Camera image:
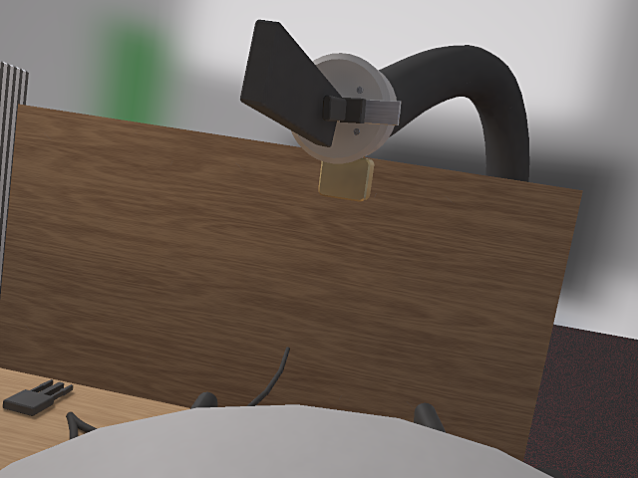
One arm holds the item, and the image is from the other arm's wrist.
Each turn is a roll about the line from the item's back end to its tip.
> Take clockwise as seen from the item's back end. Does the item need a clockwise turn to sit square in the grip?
Yes
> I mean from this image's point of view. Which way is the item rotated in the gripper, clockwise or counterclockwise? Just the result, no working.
Clockwise
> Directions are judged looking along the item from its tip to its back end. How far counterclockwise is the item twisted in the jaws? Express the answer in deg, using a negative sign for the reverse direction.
-7
